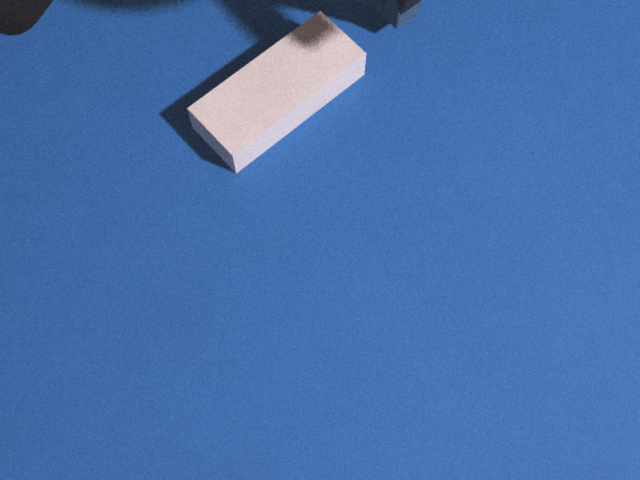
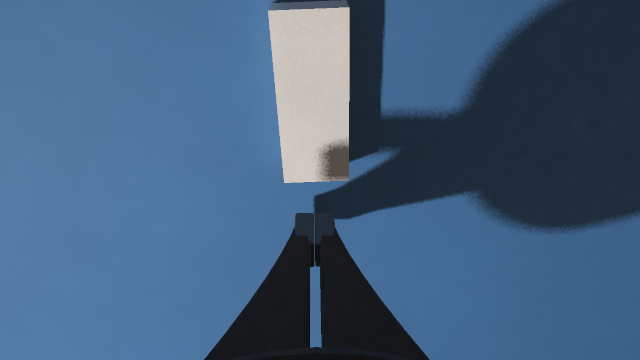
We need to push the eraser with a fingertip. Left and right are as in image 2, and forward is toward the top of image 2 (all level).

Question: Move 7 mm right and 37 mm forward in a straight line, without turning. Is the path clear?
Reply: No.
